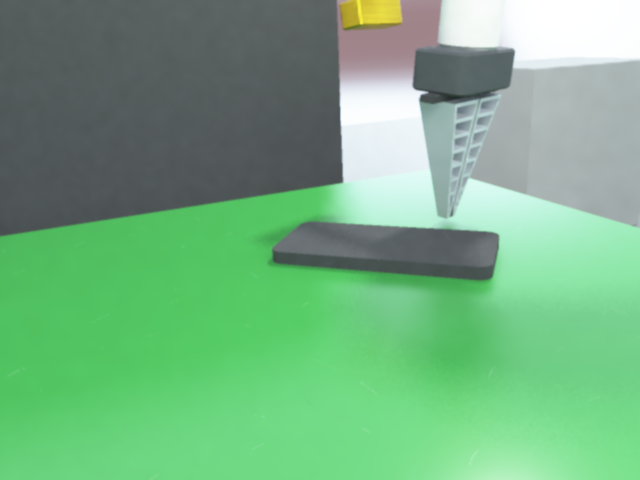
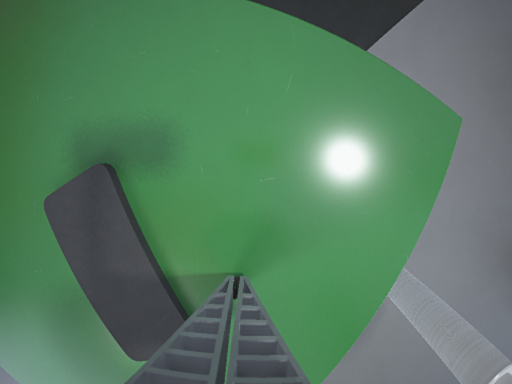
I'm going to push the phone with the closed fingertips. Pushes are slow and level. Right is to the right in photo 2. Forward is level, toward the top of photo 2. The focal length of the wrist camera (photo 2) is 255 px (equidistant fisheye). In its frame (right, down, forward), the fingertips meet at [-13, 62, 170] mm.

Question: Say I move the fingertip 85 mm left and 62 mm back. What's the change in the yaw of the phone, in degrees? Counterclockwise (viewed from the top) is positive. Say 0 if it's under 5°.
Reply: -32

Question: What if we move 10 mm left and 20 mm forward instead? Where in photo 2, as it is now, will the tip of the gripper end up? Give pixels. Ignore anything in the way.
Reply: [222, 255]

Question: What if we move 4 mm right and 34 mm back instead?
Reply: [244, 319]

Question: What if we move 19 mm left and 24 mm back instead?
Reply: [212, 308]

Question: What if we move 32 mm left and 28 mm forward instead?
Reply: [189, 243]
